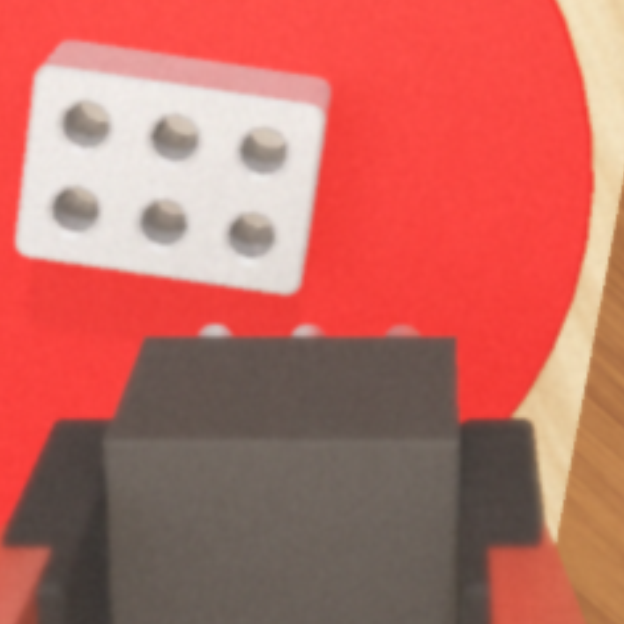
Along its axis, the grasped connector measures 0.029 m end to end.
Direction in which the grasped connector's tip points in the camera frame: [0.00, -0.21, 0.98]
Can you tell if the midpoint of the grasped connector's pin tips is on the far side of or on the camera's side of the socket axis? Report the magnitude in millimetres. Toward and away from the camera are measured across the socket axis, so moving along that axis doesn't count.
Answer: Far side, 10.5 mm
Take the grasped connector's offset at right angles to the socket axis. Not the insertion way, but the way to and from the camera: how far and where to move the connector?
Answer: 10.5 mm closer to the camera
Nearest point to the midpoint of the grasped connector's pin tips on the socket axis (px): (151, 221)
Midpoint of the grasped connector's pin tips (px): (309, 386)
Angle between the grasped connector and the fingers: 0.0°
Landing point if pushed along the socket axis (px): (317, 339)
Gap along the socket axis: 10.6 mm
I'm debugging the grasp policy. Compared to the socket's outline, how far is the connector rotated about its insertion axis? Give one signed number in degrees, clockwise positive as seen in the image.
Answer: -8.9°
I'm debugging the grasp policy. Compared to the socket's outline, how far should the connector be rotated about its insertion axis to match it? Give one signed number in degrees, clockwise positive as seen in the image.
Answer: 8.9°
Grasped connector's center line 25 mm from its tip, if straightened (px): (287, 524)
